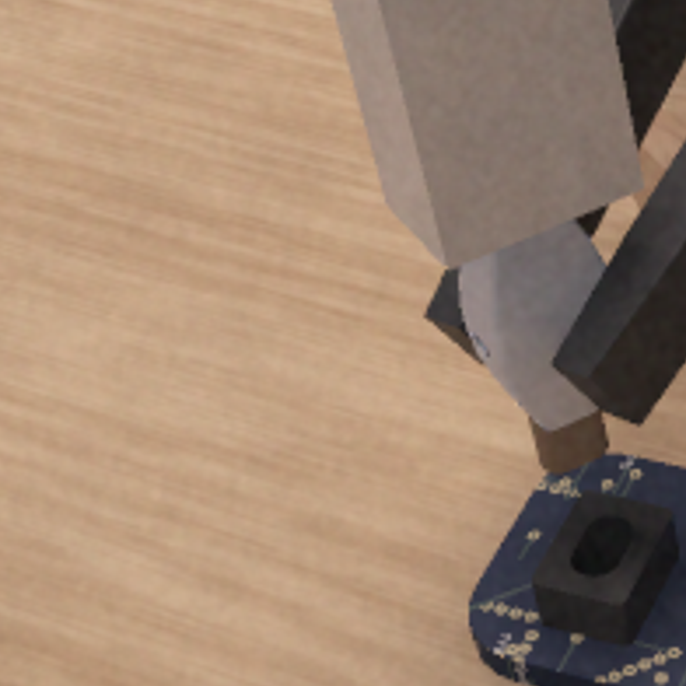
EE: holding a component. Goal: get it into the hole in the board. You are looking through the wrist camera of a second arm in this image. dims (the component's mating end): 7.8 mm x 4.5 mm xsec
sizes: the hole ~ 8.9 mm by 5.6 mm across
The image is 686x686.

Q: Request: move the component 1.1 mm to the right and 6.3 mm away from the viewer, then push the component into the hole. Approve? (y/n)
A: No. That move goes the wrong way. Tilt the component's back end 8° toward the viewer, pivoting on its leading end. Roll it 38° anticlockwise, as seen from its back end. Move the component 1.1 mm to the right and 6.3 mm toward the viewer. Then push it straight in.
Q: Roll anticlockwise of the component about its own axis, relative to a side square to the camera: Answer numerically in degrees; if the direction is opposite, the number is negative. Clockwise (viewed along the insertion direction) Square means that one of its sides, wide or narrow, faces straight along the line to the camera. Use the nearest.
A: +19
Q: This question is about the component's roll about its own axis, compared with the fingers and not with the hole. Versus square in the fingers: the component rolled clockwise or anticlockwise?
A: Clockwise
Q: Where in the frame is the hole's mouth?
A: (602, 545)
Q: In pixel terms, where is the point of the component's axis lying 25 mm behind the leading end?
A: (530, 266)
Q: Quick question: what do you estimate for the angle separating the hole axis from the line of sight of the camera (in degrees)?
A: 43
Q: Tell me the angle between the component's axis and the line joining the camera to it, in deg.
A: 53
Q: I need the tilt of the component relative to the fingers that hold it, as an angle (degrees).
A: 61
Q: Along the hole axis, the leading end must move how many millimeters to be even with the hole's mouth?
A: 8.2 mm
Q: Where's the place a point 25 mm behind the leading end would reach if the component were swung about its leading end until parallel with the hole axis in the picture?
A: (540, 285)
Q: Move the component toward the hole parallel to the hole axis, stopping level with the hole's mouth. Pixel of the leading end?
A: (585, 506)
